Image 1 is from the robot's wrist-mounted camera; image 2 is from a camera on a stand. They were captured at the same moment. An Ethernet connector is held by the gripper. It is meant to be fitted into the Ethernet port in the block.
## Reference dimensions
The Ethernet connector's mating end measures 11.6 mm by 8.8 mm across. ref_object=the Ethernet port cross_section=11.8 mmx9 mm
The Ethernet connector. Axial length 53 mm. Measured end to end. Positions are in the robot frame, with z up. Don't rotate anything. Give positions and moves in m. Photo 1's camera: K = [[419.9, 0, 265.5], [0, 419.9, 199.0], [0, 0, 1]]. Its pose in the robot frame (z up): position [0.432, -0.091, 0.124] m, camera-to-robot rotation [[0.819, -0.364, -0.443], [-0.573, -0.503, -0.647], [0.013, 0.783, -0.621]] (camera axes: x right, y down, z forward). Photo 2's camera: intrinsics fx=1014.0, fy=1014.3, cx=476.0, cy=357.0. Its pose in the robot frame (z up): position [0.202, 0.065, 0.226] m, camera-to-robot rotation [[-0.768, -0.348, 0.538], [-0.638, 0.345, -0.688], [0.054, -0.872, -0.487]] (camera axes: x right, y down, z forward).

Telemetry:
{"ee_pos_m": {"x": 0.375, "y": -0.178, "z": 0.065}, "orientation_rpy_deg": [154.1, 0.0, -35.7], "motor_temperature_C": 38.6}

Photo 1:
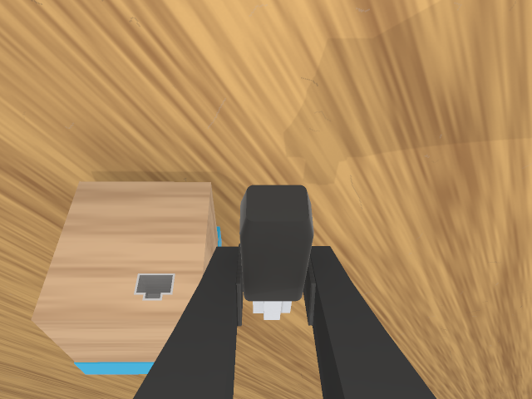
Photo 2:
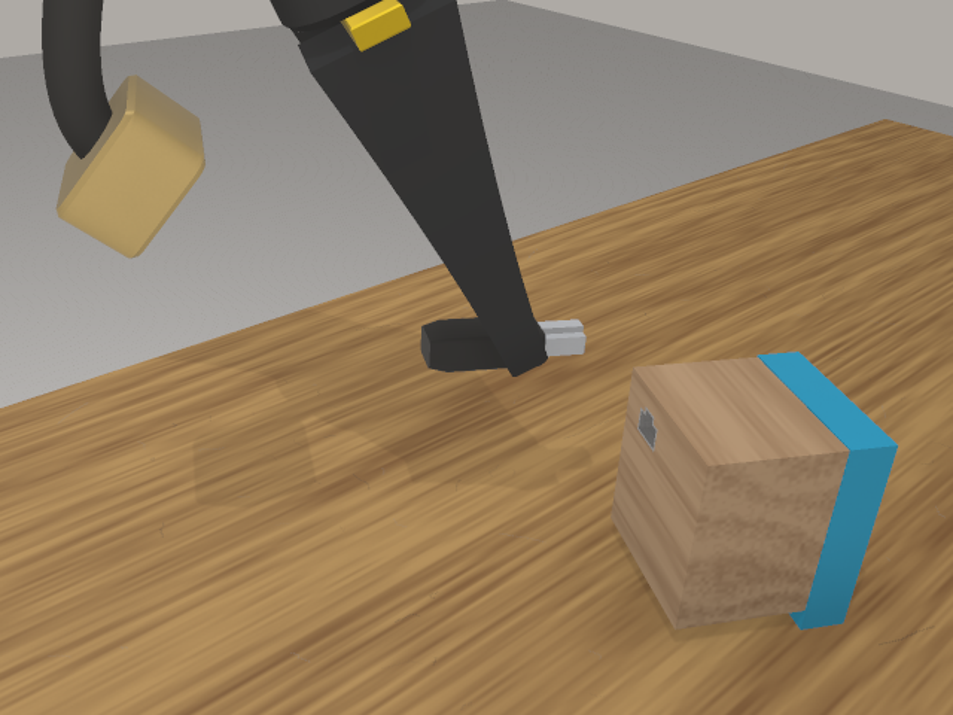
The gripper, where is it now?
{"x": 0.375, "y": -0.178, "z": 0.065}

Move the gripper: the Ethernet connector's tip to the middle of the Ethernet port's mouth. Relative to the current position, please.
{"x": -0.038, "y": 0.016, "z": -0.012}
